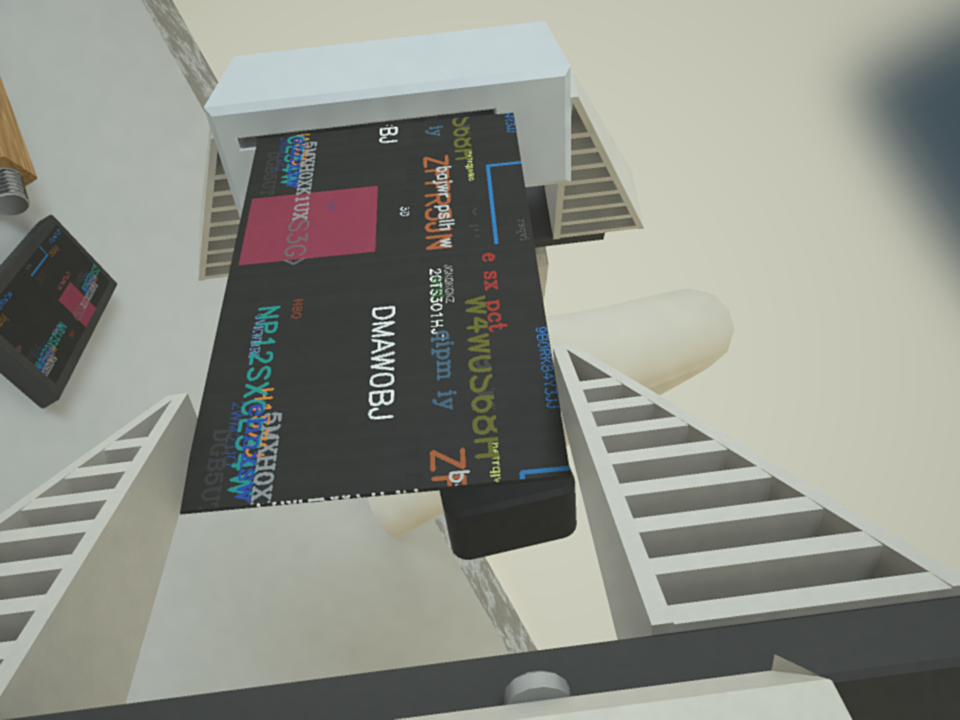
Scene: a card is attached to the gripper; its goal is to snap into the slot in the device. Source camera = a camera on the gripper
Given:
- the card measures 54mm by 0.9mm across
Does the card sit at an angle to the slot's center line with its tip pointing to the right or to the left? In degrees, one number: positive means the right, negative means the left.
-1
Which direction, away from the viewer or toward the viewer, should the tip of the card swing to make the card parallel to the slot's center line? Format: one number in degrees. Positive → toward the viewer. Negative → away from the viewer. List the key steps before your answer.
Tip at [385, 127]
50 mm back along its center line: [379, 302]
If it were straight, that would be at [379, 248]
The difference has a component of 57.7 px away from the viewer
At about 5.25 px/mm, that's 57.7 / 5.25 = 11.0 mm
Its rear end leans asin(11.0 / 50) = 13° that way, so its tip points toward the viewer
Final answer: -13
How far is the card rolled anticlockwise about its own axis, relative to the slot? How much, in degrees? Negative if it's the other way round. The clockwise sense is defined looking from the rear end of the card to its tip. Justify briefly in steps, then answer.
Across its tip, its midline runs from [264, 139] to [506, 114]
Matched to the slot, that would run from [264, 138] to [507, 115]
So it's rolled about 1° anticlockwise
Final answer: 1
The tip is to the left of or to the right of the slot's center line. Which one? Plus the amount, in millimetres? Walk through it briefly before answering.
Tip at [385, 127], slot at [367, 129]
Gap along the axis ≈ 3.6 mm
Pushed straight in, it lands at [385, 120]
Its miss has a component of 17.7 px to the right
Scale that way ≈ 4.74 px/mm
Offset = 17.7 / 4.74 = 3.7 mm
Final answer: right, 3.7 mm
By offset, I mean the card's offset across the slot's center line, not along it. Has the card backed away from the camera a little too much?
No
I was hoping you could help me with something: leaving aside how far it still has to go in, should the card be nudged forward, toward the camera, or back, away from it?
back
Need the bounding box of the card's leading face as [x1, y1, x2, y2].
[264, 112, 507, 141]
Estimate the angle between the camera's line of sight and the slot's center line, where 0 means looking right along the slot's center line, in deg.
22 deg
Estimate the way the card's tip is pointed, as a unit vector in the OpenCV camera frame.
[-0.06, -0.78, 0.62]
